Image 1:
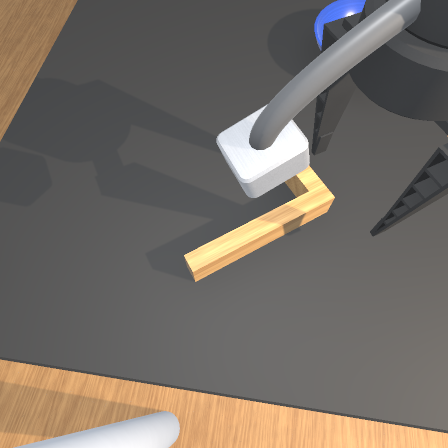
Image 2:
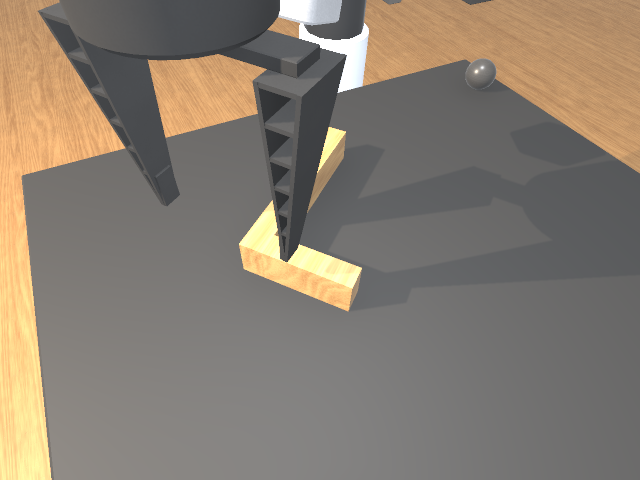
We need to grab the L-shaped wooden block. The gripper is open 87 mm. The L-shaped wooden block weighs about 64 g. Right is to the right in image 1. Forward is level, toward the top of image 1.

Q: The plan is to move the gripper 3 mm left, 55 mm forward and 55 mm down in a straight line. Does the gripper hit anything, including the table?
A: Yes
